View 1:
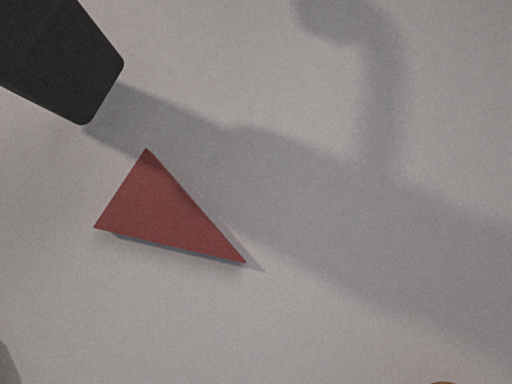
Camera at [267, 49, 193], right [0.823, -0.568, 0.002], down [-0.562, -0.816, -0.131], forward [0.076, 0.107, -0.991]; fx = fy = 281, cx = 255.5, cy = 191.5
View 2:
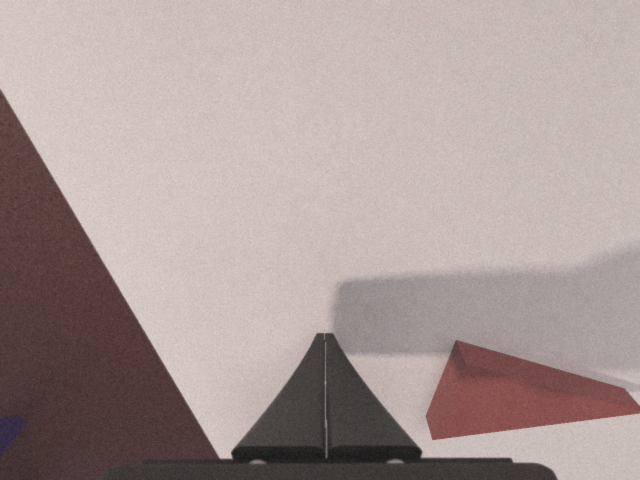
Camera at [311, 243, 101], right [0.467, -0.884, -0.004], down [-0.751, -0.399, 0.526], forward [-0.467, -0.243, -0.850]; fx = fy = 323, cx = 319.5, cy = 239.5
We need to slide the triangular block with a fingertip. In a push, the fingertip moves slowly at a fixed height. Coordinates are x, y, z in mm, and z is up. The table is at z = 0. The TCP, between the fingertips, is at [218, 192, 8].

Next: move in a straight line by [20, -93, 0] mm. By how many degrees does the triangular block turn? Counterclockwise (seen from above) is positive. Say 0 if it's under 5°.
-26

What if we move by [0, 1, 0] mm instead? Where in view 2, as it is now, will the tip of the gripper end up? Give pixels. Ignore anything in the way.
[322, 336]
